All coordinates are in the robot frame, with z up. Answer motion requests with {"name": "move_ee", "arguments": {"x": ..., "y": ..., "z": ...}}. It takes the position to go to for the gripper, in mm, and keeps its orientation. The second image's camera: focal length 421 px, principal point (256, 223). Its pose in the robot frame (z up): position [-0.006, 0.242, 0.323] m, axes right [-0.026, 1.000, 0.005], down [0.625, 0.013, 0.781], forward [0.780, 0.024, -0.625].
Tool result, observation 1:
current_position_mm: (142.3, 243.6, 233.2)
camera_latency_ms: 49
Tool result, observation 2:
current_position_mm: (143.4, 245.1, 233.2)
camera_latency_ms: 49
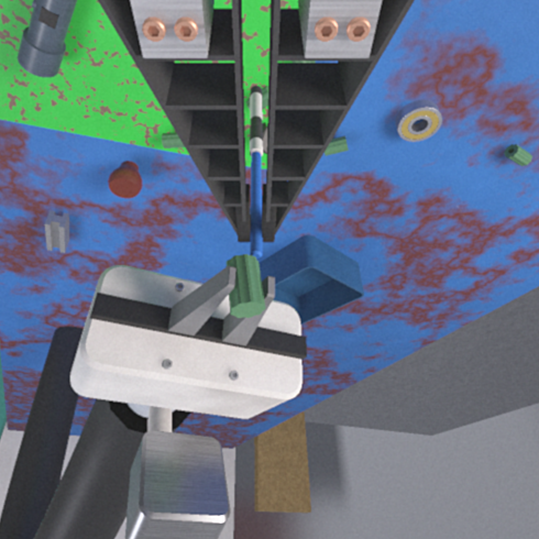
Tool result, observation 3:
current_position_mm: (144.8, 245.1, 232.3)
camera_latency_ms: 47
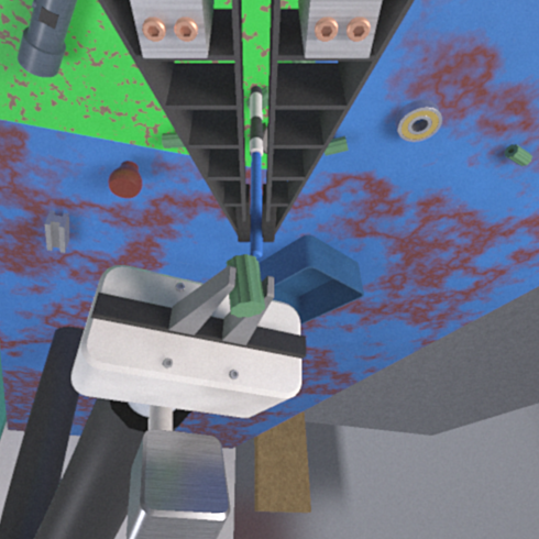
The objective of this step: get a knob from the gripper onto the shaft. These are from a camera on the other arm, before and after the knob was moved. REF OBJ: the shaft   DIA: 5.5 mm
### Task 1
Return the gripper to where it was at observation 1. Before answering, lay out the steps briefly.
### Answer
Now at (144.8, 245.1, 232.3)
Move by (-2.5, -1.5, 0.9)
x: 144.8 - 2.5 = 142.3
y: 245.1 - 1.5 = 243.6
z: 232.3 + 0.9 = 233.2
Answer: {"name": "move_ee", "arguments": {"x": 142.3, "y": 243.6, "z": 233.2}}
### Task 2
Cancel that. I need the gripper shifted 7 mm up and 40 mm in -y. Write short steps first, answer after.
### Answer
Now at (144.8, 245.1, 232.3)
Move by (0.0, -40.0, 7.0)
x: 144.8 + 0.0 = 144.8
y: 245.1 - 40.0 = 205.1
z: 232.3 + 7.0 = 239.3
Answer: {"name": "move_ee", "arguments": {"x": 144.8, "y": 205.1, "z": 239.3}}
